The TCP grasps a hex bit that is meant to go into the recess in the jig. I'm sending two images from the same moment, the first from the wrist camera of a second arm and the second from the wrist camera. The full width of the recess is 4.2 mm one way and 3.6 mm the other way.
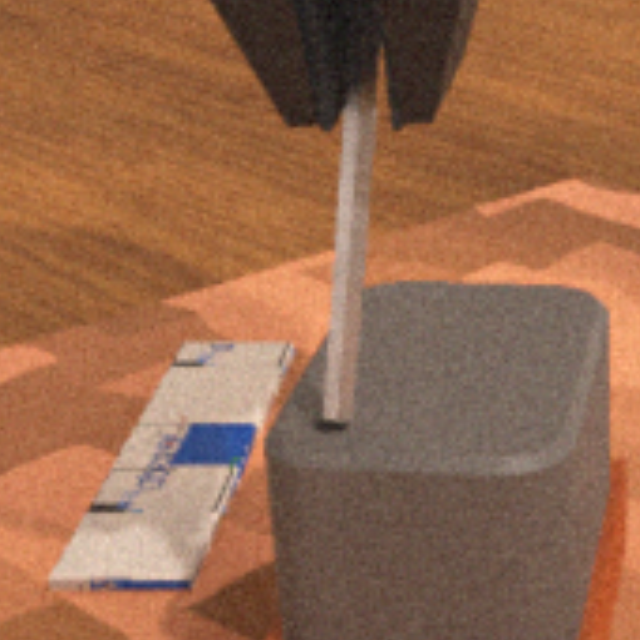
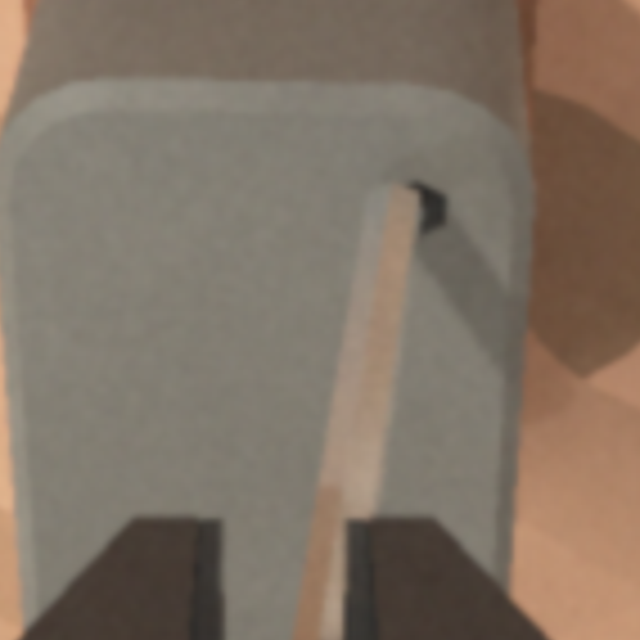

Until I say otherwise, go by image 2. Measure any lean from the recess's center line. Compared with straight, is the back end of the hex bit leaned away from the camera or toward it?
Away from the camera

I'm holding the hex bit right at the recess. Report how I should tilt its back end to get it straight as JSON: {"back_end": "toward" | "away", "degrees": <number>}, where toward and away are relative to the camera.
{"back_end": "toward", "degrees": 10}

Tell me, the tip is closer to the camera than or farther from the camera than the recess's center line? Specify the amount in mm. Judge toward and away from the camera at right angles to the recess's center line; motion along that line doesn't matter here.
1.7 mm closer

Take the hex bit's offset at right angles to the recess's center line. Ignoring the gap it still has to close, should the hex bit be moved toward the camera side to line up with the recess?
No

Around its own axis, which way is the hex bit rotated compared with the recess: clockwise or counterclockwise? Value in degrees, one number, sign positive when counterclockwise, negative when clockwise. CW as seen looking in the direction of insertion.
6

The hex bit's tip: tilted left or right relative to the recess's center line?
Right

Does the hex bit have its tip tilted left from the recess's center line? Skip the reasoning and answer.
No
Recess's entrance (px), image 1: [330, 425]
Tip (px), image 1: [338, 418]
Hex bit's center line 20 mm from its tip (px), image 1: [352, 226]
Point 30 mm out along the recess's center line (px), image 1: [307, 142]
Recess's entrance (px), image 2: [416, 209]
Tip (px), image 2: [395, 200]
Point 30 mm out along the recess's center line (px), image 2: [420, 562]
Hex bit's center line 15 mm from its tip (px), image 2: [364, 394]
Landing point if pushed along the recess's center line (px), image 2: [395, 186]
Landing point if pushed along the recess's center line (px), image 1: [339, 432]

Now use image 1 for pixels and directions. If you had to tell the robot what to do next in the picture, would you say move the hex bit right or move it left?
I'd say move it left.

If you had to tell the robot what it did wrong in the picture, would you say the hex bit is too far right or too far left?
I'd say it's too far right.
